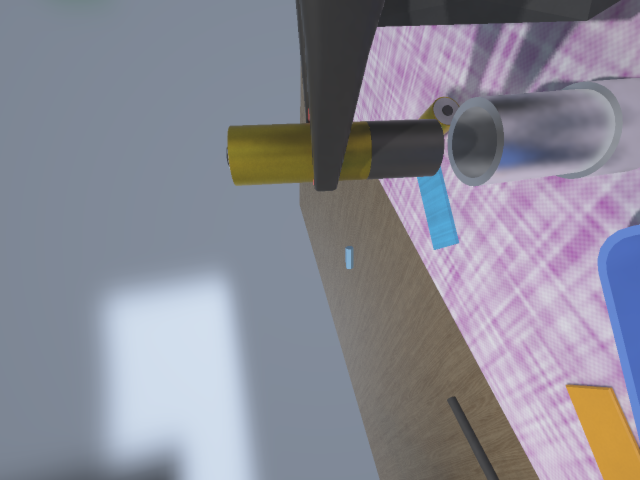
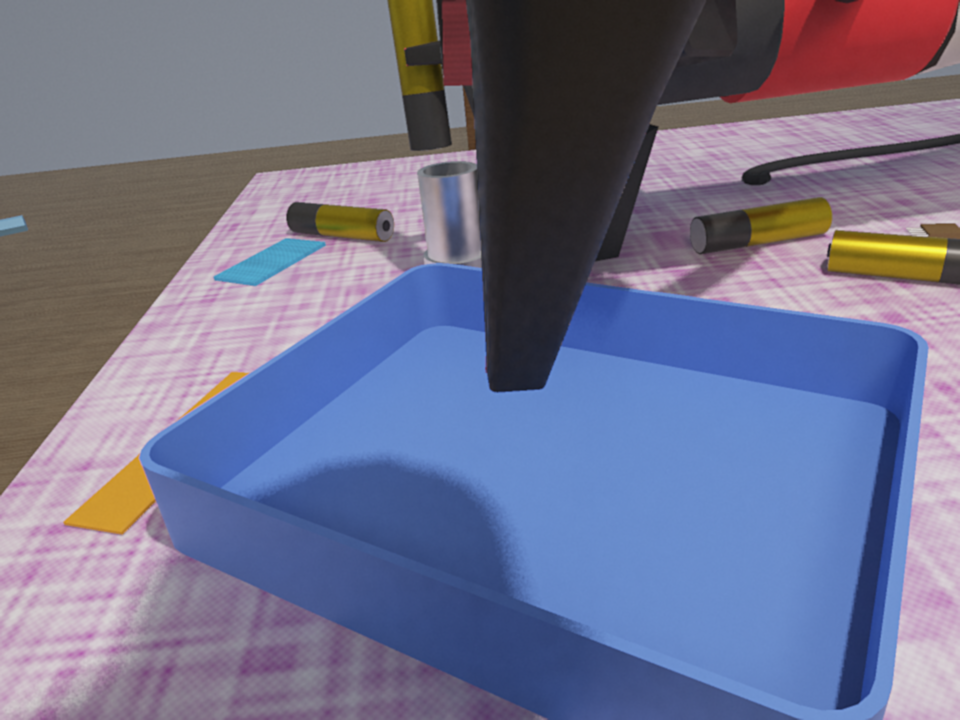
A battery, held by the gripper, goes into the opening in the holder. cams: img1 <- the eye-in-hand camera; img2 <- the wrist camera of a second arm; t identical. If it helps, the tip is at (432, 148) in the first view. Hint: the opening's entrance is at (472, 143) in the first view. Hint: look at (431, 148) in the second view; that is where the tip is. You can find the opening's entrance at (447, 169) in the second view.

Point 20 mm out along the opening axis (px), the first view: (412, 149)
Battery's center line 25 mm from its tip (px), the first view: (358, 151)
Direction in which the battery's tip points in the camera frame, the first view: [0.99, -0.06, 0.09]
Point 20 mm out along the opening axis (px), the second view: (442, 121)
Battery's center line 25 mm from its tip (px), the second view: (422, 86)
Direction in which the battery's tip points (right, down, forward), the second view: [0.12, 0.92, 0.37]
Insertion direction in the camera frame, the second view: [0.09, 0.87, 0.49]
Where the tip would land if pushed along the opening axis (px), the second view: (433, 166)
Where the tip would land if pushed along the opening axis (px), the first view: (453, 145)
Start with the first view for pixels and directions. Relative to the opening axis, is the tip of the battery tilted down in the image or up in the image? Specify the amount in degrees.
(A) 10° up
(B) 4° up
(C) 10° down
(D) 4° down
D
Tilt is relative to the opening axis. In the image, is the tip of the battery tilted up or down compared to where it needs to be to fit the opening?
down
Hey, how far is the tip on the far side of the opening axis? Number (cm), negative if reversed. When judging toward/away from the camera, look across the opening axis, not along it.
1.0
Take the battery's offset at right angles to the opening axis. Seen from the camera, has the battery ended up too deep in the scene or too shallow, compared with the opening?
Too deep
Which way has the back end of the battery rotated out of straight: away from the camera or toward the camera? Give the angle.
Away from the camera, 7°
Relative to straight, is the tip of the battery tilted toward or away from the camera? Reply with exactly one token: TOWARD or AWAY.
TOWARD
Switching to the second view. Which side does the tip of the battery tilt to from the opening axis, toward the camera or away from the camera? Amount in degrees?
Toward, 8°
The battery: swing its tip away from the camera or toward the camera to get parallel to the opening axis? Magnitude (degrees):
Away, 8°
